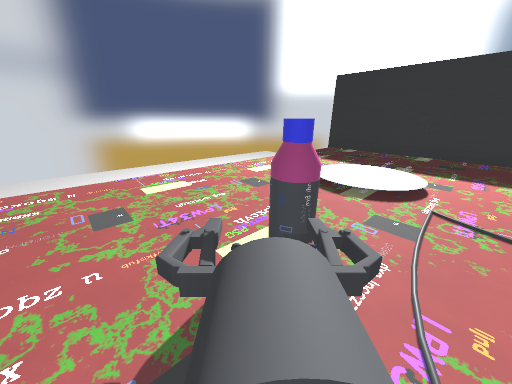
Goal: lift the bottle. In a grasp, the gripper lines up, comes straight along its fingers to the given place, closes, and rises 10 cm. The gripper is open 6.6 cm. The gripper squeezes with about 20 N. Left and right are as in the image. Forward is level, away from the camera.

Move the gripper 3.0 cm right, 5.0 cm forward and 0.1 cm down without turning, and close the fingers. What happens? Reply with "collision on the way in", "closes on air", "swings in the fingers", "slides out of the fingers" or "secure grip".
secure grip

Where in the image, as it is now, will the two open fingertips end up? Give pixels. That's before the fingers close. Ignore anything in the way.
(260, 201) and (325, 201)

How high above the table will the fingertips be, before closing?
5.7 cm

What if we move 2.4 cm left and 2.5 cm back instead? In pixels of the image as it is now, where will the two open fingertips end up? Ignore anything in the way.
(181, 240) and (279, 240)

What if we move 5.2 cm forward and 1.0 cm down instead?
(230, 207) and (294, 208)

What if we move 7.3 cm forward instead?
(232, 192) and (291, 192)

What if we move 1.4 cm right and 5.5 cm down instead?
(241, 280) and (316, 280)

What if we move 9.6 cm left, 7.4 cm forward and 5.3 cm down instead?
(152, 233) and (208, 233)

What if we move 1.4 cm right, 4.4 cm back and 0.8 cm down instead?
(235, 270) and (346, 270)

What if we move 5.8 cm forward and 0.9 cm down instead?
(231, 204) and (293, 204)

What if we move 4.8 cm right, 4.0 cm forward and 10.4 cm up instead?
(285, 83) and (367, 84)
